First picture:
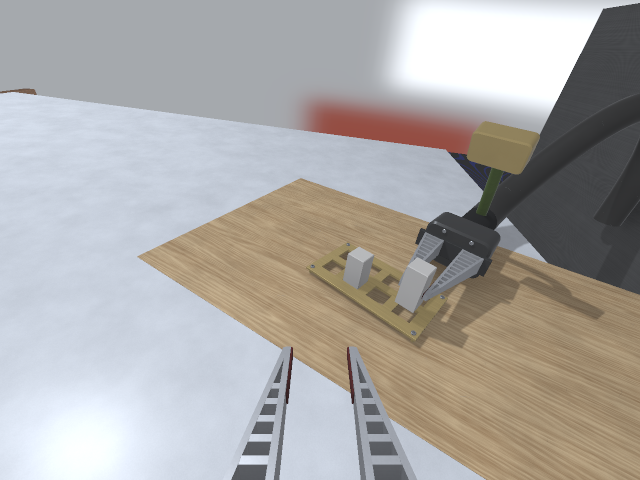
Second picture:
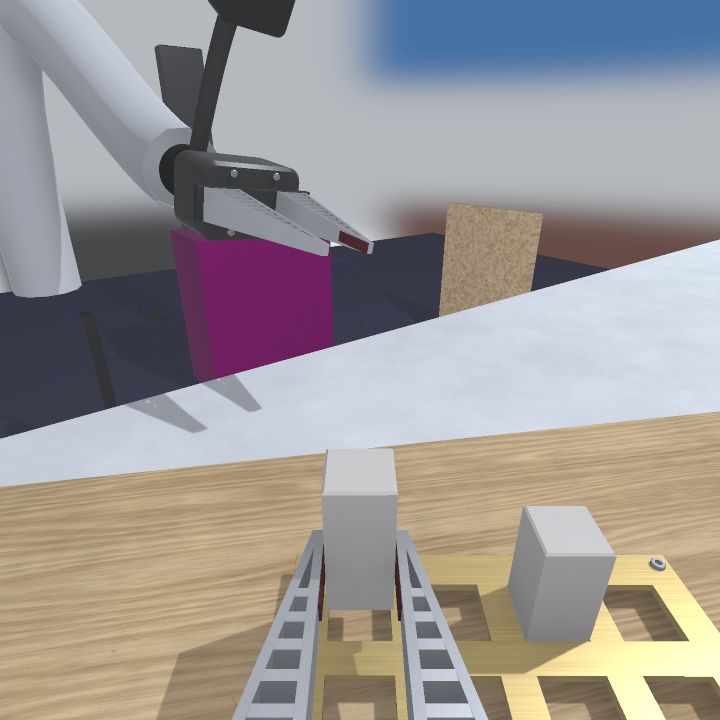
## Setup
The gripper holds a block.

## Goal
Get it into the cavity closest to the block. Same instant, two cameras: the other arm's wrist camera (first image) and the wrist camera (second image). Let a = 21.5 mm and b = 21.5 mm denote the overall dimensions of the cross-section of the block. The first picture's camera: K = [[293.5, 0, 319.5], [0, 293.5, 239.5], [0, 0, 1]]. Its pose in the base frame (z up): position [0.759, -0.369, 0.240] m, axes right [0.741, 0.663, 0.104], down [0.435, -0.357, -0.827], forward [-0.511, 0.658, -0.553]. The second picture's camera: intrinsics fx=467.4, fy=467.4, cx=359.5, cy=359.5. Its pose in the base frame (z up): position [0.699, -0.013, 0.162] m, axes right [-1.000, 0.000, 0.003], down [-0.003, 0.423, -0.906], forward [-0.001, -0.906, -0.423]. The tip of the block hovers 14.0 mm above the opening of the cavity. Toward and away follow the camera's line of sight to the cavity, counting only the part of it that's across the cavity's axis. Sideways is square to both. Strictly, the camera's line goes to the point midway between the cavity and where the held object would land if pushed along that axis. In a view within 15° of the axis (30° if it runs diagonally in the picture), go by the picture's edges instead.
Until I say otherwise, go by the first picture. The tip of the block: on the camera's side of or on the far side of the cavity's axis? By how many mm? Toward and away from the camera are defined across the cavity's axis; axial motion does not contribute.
camera's side, 0.2 mm
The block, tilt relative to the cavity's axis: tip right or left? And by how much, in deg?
left, 1°
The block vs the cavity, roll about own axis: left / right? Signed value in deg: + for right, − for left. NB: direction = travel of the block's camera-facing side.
0
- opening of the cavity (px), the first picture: [404, 311]
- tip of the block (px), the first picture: [408, 302]
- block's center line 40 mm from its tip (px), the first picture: [419, 273]
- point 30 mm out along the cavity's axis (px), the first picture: [412, 291]
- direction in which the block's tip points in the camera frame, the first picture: [-0.11, 0.83, 0.55]
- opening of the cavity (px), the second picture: [359, 611]
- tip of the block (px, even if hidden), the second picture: [360, 582]
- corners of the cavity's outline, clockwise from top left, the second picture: [330, 584], [389, 584], [392, 641], [326, 640]
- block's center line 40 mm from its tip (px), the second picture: [359, 492]
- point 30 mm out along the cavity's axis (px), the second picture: [360, 549]
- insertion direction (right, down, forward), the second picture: [0.00, 0.91, 0.42]
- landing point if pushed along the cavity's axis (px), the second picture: [360, 610]
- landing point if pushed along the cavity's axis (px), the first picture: [404, 311]
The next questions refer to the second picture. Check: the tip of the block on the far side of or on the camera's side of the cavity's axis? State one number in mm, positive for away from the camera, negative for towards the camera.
+0.2
